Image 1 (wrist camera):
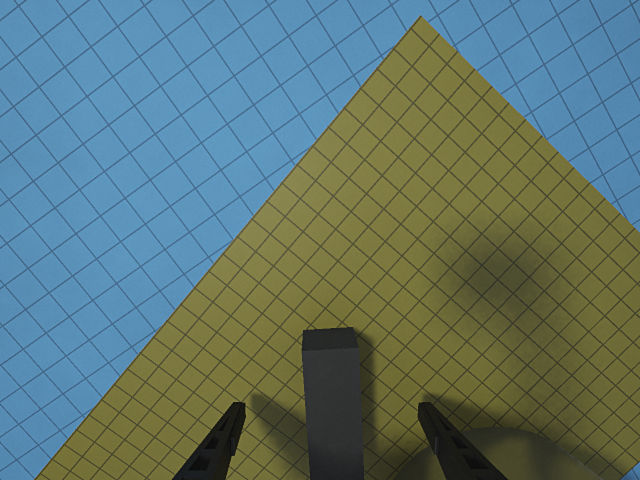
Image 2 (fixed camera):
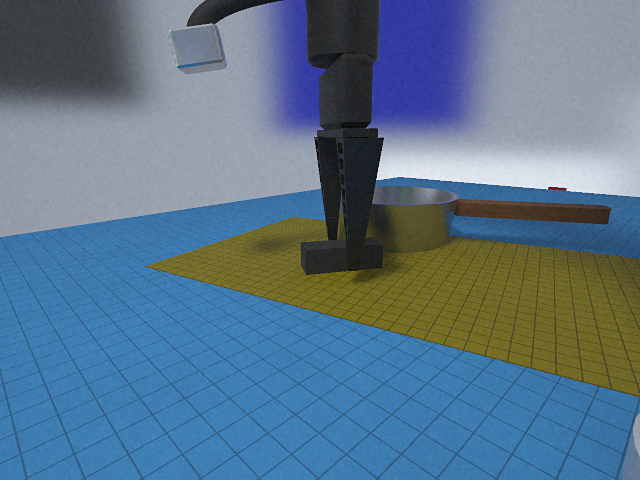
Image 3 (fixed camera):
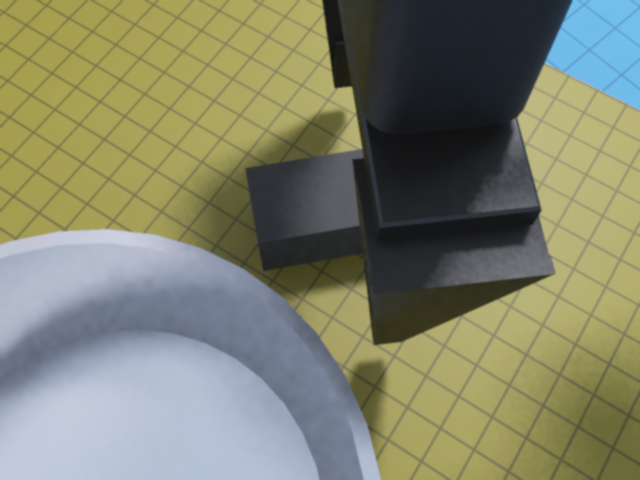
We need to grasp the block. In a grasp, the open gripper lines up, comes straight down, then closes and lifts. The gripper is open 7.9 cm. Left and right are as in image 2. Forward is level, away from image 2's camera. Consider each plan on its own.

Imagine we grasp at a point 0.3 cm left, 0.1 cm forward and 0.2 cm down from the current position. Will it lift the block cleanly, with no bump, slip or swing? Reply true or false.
true

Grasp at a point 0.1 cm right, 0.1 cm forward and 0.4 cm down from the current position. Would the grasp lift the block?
Yes.

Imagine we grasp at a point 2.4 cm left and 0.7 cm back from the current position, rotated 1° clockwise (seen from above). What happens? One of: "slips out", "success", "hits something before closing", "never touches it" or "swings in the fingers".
success

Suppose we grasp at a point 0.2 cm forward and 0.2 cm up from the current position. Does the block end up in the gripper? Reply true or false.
true

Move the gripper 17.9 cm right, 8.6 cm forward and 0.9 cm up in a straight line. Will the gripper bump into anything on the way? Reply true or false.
true

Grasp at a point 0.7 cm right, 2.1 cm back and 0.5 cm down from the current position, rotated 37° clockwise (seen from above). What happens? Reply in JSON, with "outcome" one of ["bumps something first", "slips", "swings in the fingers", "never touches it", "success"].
{"outcome": "bumps something first"}

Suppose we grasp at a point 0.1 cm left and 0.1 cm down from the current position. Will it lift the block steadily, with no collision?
Yes

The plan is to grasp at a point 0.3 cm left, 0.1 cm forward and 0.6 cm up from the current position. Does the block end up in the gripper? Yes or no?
Yes

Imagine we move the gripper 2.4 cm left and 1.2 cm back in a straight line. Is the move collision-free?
Yes

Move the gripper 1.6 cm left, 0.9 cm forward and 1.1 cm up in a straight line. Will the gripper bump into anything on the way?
No.
